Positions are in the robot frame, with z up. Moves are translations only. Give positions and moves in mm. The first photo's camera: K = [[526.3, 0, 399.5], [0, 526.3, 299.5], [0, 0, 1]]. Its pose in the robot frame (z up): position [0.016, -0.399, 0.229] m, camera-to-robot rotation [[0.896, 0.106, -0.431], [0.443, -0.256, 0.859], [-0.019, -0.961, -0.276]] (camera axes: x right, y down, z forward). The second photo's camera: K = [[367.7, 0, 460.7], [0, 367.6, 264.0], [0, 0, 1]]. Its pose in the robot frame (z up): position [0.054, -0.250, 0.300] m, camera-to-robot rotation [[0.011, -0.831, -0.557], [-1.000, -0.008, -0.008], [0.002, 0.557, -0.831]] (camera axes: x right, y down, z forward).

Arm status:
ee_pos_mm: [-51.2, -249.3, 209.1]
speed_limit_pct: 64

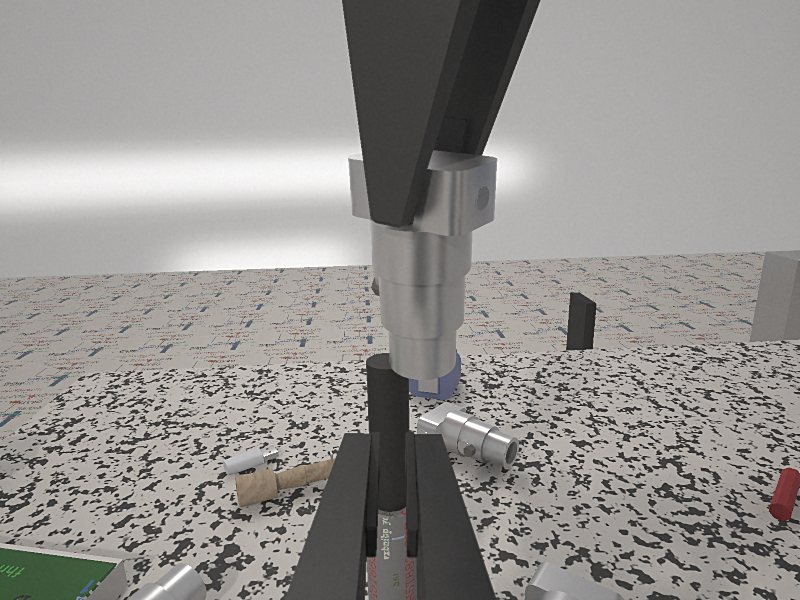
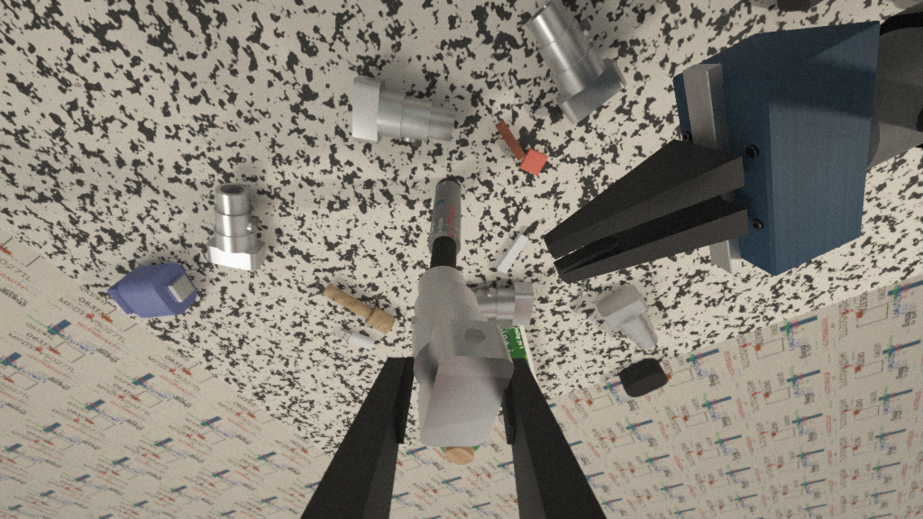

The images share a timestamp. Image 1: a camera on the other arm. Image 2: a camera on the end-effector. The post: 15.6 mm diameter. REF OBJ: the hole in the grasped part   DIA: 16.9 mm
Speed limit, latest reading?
64%

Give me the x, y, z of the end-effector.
[-51.2, -249.3, 209.1]

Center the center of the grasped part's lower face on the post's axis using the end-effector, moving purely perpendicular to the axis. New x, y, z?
[-65.9, -248.3, 209.1]
